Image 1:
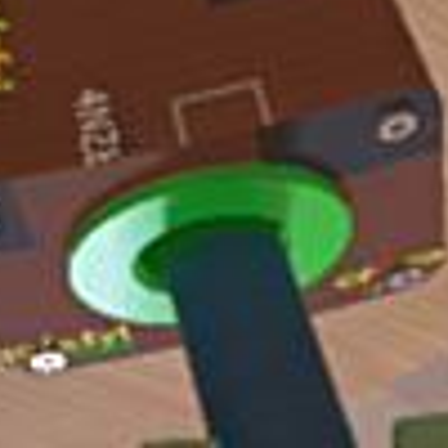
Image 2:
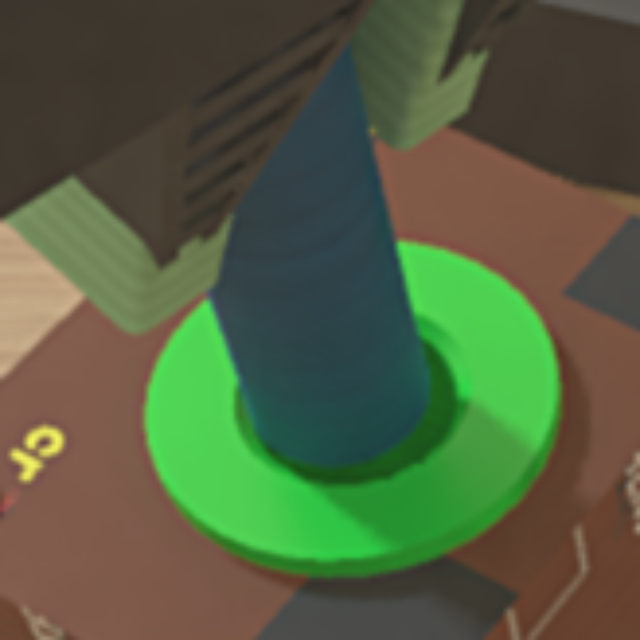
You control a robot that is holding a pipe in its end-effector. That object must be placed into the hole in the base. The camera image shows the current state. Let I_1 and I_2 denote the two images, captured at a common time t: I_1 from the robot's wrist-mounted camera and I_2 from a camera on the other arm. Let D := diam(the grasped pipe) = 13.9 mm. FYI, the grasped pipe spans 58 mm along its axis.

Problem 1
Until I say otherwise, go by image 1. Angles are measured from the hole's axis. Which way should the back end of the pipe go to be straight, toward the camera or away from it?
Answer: Away from the camera, by 2°.

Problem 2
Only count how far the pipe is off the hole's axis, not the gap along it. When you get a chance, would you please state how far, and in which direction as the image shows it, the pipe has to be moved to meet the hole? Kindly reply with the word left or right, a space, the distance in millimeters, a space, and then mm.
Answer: left 1 mm
